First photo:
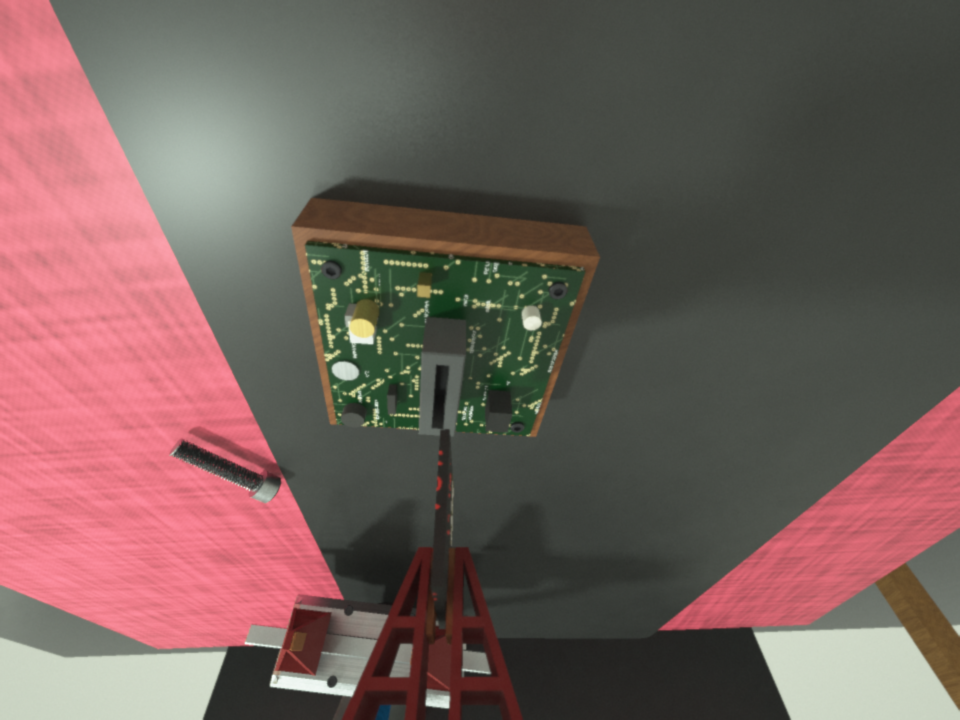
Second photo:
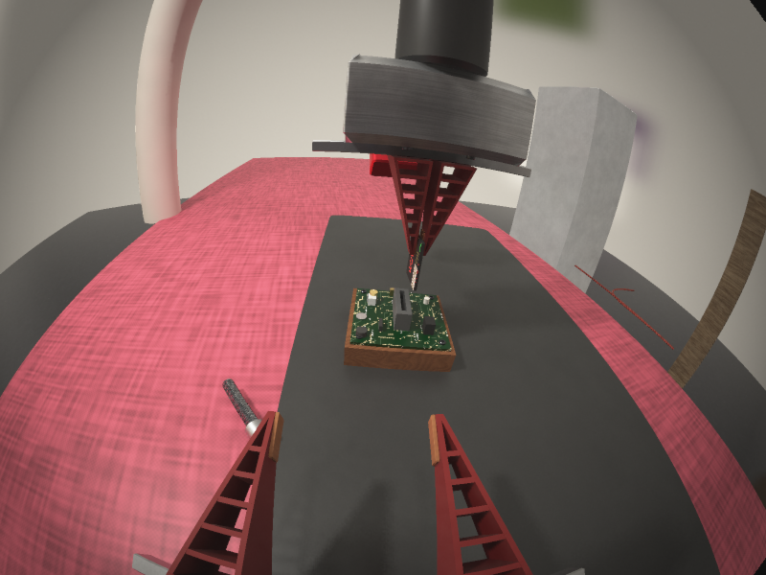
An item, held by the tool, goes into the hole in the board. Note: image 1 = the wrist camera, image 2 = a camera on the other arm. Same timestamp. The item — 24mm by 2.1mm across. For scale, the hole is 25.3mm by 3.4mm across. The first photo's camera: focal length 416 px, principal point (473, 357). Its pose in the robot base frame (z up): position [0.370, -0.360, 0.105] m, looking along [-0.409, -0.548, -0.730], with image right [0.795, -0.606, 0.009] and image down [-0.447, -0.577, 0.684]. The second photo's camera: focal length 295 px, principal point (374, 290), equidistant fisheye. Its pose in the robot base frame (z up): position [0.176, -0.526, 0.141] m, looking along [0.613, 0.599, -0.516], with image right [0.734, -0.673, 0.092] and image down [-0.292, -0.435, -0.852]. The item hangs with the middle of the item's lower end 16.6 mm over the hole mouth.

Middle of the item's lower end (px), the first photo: (447, 459)
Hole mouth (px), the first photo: (439, 399)
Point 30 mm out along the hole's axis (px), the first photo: (432, 507)
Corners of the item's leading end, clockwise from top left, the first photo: (440, 428), (449, 428), (453, 485), (445, 485)
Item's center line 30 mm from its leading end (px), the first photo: (441, 598)
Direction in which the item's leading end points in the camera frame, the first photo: [-0.01, -0.68, 0.73]
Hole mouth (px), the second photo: (403, 300)
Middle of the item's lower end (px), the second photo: (411, 281)
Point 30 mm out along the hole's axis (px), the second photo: (409, 260)
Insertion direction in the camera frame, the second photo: [-0.09, 0.85, 0.52]
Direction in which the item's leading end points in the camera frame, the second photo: [-0.09, 0.85, 0.52]
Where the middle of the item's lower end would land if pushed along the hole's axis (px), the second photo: (407, 302)
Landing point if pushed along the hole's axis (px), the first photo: (449, 406)

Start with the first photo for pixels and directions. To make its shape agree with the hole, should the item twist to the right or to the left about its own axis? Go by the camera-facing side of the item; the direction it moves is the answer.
Right

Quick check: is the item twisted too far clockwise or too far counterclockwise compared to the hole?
counterclockwise

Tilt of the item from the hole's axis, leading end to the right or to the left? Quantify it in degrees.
0°

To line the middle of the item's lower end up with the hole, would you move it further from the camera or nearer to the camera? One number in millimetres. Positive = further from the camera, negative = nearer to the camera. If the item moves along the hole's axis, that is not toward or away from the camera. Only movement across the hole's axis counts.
-2.5

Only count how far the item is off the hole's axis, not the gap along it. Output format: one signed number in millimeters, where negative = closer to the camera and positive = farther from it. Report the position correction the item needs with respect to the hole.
-2.5
